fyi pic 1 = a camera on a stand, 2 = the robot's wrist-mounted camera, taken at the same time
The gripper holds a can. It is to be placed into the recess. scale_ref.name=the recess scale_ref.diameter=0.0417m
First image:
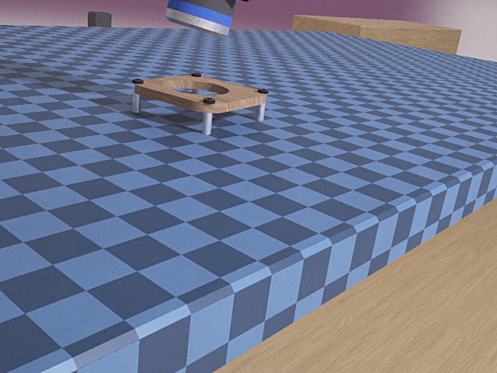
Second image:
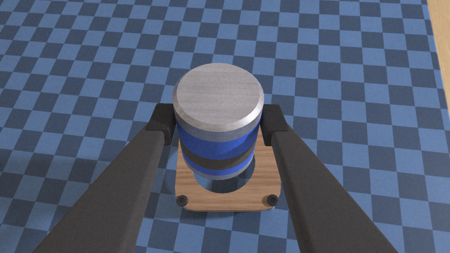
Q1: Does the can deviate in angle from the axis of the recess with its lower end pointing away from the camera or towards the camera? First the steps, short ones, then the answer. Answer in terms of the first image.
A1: If it were straight, the can would be seen about 85° from end-on
It's seen about 90° from end-on
Its rear end leans 90 - 85 = 5° away from the camera, so its lower end points towards the camera
So: towards
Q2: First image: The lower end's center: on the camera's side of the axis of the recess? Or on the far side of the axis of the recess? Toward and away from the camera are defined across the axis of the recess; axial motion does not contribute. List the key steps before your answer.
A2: The first image: lower end at [195, 29], recess at [195, 87]
The second image: lower end at [218, 149], recess at [222, 161]
Let g be the gap along the axis, d the offset away from the first image's camera, and s the offset to the right in the first image
s ≈ -3.0 mm
In the first image it looks 33.6 mm out along the axis: 0.98 g + 0.19 d = 33.6
In the second image it looks 6.8 mm out along the axis: 0.33 g + 0.86 d + 0.39 s = 6.8
Solving: g = 35.1 mm, d = -4.2 mm
So: camera's side
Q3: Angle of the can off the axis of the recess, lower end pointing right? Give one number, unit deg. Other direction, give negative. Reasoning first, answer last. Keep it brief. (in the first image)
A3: Lower end at [195, 29]
10 mm back along its center line: [200, 12]
If it were straight, that would be at [196, 11]
The difference has a component of 3.3 px right
At about 1.72 px/mm, that's 3.3 / 1.72 = 1.9 mm
Its rear end leans asin(1.9 / 10) = 11° that way, so its lower end points left
So: -11
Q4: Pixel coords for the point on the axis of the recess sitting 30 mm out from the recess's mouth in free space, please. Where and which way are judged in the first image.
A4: [199, 37]
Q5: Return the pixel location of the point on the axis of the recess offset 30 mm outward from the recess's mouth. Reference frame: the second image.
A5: [218, 143]
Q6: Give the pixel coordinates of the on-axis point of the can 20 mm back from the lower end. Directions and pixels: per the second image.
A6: [218, 126]
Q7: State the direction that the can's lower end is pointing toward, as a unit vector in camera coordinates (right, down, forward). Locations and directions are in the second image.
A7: [-0.02, 0.59, 0.81]
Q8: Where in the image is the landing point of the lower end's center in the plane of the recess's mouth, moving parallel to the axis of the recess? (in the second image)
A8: [223, 168]
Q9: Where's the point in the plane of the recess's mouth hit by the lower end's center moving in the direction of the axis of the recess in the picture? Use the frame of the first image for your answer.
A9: [190, 88]
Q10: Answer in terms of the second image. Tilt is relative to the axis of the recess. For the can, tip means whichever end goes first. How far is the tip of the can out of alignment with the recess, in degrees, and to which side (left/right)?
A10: 8 degrees, left
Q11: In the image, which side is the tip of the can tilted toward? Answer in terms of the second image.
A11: Left
